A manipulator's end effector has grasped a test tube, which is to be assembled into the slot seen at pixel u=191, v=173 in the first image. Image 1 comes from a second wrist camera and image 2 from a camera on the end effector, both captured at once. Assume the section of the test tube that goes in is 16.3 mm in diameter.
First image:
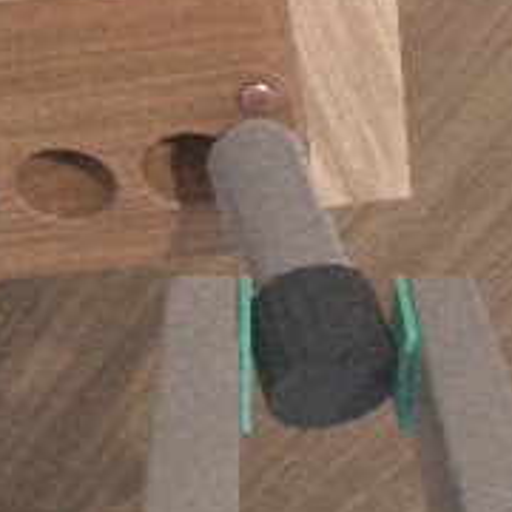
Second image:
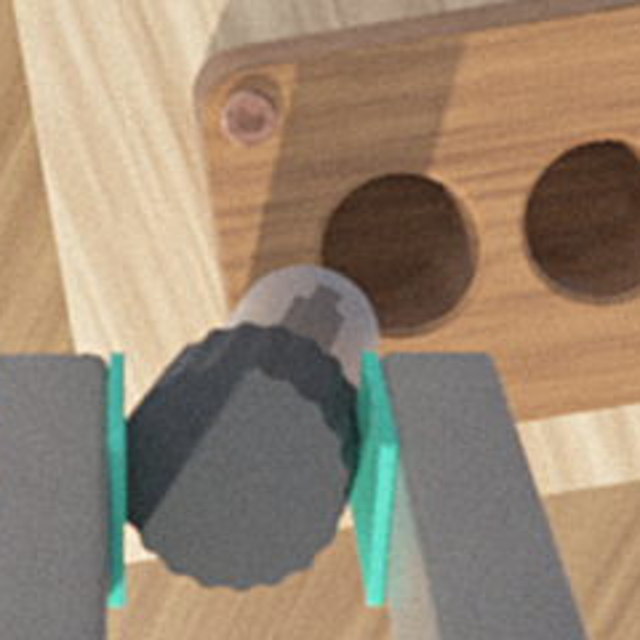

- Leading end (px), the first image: [252, 152]
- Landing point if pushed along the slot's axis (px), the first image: [252, 138]
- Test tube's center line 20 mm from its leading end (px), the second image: [280, 383]
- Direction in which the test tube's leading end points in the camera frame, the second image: [0.20, -0.21, 0.96]
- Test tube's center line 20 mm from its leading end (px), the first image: [282, 236]
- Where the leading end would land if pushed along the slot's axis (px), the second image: [303, 327]
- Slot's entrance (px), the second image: [401, 253]

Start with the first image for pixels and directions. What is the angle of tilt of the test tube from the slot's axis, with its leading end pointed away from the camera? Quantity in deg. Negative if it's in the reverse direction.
1
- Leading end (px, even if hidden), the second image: [306, 334]
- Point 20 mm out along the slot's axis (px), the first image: [187, 258]

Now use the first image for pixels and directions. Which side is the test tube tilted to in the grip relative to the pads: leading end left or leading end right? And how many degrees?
14 degrees left

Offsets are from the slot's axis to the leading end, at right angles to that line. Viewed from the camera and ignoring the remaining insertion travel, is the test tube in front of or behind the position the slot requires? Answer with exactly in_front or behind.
in_front
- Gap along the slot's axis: 3.4 mm
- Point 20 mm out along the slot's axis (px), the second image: [431, 292]
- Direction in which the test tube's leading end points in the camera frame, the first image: [-0.26, -0.72, 0.65]

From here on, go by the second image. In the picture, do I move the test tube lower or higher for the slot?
Move it higher in the picture.

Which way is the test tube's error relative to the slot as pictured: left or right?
Left

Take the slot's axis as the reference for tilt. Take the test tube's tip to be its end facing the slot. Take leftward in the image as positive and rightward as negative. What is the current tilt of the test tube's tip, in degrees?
-13°

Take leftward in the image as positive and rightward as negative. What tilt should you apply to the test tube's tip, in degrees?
13°
